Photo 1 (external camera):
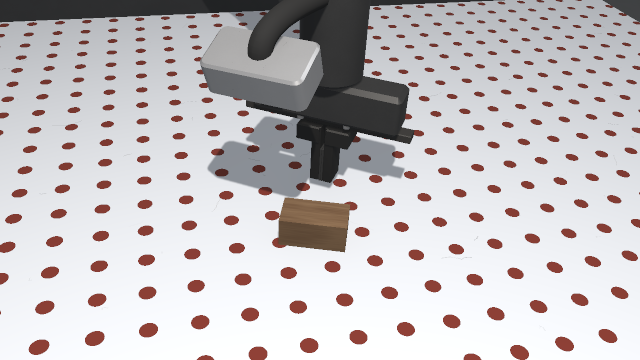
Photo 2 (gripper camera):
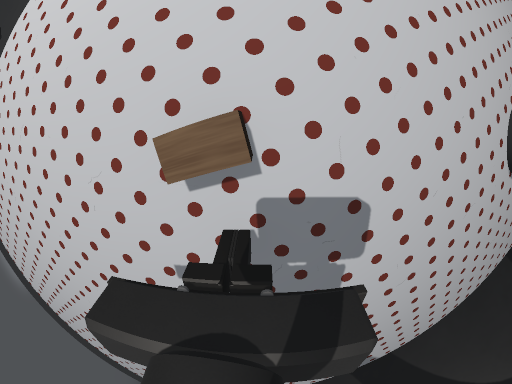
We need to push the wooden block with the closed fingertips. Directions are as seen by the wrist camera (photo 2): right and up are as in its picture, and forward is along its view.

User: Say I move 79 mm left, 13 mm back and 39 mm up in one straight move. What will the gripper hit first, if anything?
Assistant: Nothing

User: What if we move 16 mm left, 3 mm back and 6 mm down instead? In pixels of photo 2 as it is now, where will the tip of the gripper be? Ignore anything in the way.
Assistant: [212, 252]

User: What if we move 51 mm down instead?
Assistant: [239, 310]

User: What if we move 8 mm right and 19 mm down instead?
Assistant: [250, 270]

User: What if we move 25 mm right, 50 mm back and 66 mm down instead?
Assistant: [282, 378]
